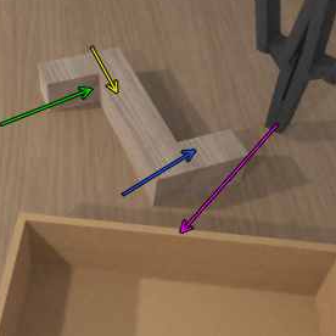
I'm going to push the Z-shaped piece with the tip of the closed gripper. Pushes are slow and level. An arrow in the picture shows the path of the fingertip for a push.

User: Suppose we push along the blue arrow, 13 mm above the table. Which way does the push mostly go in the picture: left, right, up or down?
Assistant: right

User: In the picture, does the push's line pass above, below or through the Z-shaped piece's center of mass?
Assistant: Below it

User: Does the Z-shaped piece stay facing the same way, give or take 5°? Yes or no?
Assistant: No
